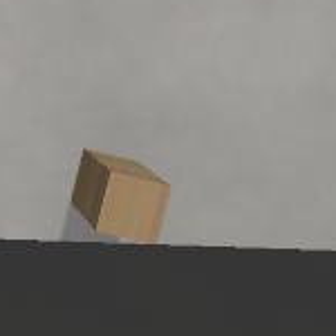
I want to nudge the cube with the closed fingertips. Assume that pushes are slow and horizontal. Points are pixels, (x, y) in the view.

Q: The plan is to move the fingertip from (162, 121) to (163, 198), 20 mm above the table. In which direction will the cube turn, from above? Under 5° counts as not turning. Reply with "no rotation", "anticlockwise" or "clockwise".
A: clockwise
